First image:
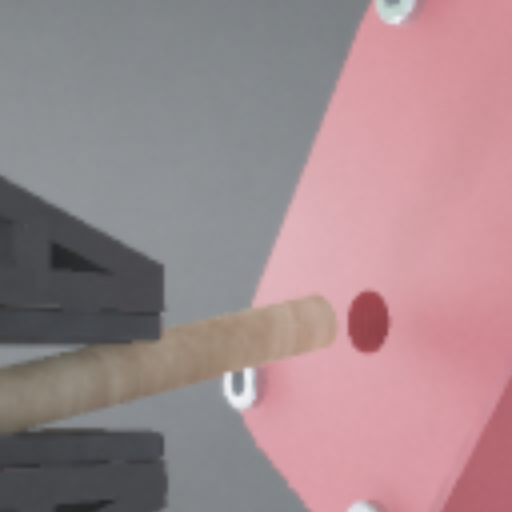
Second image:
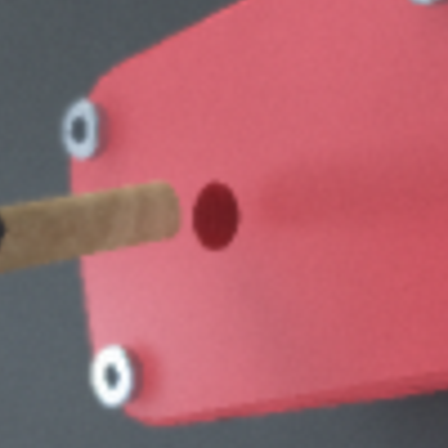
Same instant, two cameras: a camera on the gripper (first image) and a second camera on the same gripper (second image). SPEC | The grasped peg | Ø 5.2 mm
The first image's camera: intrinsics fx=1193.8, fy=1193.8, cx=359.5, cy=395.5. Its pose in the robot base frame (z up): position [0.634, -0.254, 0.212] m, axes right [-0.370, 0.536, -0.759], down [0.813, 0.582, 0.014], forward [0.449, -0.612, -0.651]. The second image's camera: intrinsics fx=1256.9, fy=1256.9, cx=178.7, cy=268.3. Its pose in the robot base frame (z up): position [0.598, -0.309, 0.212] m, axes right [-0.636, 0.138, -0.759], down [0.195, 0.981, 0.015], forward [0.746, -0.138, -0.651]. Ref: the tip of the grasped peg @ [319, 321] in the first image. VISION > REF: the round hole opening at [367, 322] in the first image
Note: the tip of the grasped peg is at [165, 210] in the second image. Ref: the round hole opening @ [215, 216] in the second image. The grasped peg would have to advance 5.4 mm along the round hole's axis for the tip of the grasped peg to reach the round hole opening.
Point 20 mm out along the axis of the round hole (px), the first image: [192, 316]
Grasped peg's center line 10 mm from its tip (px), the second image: [64, 228]
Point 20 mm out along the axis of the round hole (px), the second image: [29, 213]
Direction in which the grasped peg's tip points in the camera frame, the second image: [0.83, -0.18, 0.53]
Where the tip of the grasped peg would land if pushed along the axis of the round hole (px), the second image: [210, 210]
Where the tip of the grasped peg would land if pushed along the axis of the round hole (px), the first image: [362, 322]
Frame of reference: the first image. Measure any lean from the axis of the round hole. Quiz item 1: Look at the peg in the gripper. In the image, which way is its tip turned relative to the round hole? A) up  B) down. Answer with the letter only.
A
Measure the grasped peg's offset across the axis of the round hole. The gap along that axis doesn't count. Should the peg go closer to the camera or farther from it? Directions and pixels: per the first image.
Closer
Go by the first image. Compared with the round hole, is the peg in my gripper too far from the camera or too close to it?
It's too far from the camera.
